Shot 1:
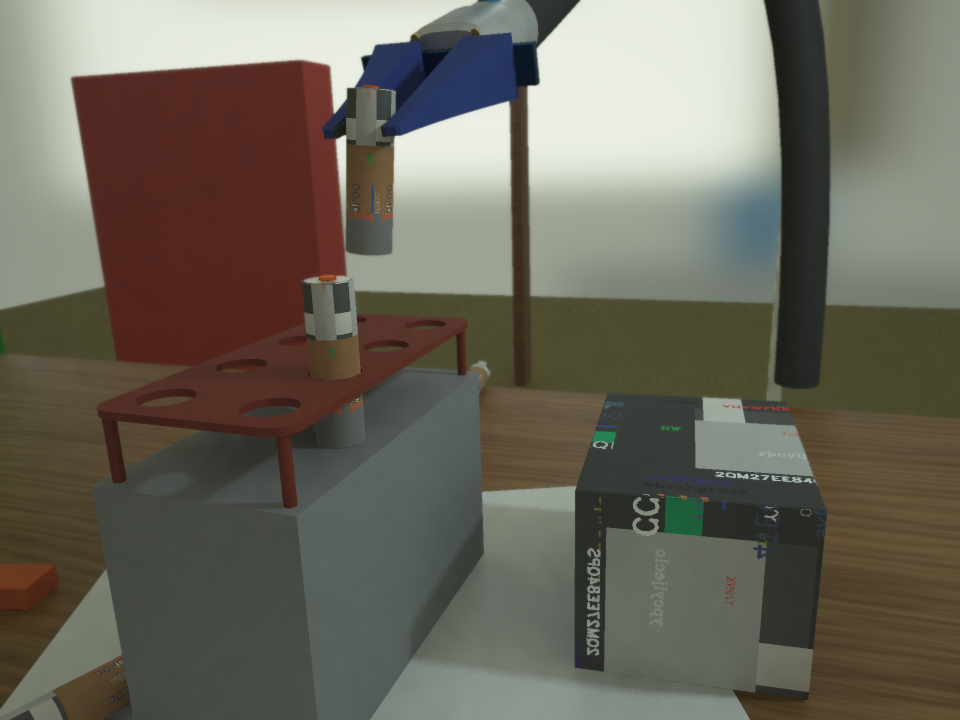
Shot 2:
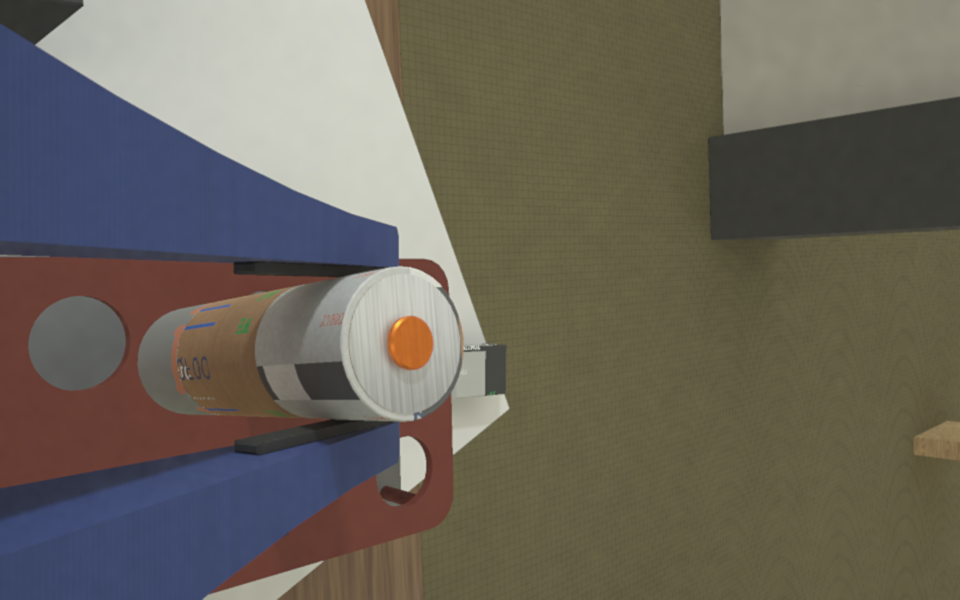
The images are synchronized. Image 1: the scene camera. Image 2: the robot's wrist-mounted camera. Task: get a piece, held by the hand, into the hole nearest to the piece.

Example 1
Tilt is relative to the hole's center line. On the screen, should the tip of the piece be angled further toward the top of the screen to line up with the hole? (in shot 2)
Yes
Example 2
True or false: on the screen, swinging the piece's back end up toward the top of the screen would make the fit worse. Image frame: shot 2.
True
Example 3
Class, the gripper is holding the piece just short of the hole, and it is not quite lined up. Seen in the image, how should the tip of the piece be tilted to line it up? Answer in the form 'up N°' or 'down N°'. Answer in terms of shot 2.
up 5°
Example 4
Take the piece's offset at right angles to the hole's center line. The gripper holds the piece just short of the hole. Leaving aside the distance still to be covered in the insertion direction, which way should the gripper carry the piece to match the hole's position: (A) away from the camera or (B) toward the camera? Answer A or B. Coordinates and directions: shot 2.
B
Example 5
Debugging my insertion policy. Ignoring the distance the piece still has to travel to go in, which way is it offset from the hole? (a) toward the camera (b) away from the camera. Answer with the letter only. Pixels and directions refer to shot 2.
b
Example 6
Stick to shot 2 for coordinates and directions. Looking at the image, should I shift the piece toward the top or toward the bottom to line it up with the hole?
Shift it toward the top of the image.
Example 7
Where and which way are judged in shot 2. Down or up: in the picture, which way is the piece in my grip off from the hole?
down
